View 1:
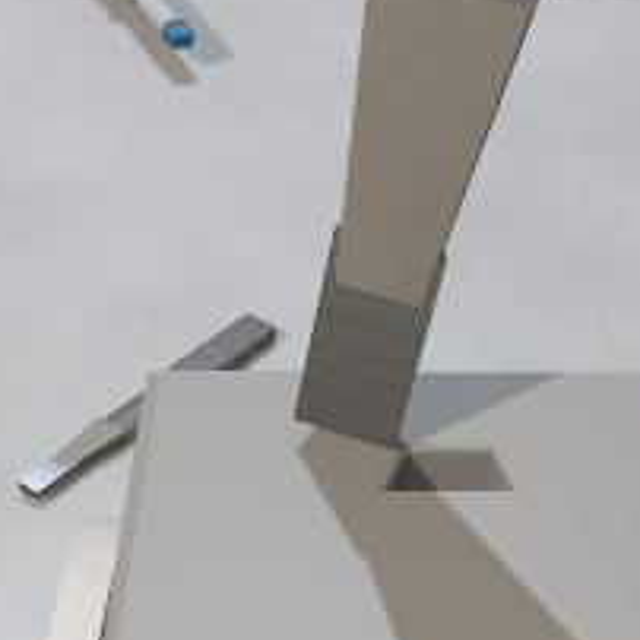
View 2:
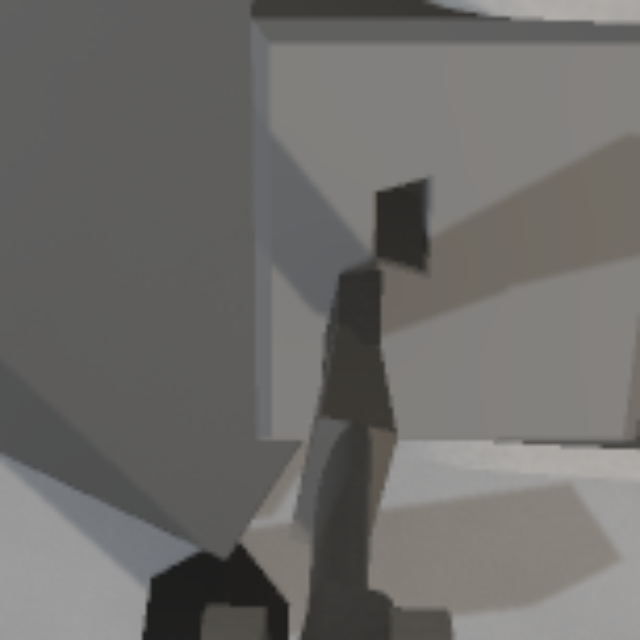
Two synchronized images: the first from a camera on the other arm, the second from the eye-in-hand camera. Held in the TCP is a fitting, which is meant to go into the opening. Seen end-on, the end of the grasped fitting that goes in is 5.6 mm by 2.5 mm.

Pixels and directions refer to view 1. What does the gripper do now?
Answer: Swing the fitting's rear end 12 degrees left, pivoting on its tip. Twist it 12 degrees counterclockwise, as seen from its rear end. Shift the fitting 5.3 mm right and 2.9 mm closer to the camera. Then slide it straight in.

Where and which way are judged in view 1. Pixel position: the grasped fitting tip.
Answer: (349, 422)

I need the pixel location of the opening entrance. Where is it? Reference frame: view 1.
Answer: (449, 467)

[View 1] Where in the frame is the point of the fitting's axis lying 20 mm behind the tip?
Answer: (432, 83)

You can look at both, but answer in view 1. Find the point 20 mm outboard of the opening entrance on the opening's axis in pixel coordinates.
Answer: (458, 126)

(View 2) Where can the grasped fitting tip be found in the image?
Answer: (351, 306)

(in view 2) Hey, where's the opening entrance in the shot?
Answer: (401, 226)

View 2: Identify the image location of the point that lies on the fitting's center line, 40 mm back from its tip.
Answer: (336, 622)

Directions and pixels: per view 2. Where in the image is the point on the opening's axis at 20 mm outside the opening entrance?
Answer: (410, 425)

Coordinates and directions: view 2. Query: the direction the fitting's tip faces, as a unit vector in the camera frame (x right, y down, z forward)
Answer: [0.05, -0.53, 0.85]

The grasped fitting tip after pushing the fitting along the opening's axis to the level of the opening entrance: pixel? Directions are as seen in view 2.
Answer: (351, 301)

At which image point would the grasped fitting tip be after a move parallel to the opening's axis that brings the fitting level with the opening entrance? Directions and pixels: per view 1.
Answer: (349, 430)

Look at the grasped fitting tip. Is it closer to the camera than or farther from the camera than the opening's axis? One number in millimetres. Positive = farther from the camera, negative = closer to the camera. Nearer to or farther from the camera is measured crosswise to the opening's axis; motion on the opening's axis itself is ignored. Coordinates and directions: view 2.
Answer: 5.1

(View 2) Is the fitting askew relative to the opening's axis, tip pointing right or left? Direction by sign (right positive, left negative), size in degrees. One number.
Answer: 1
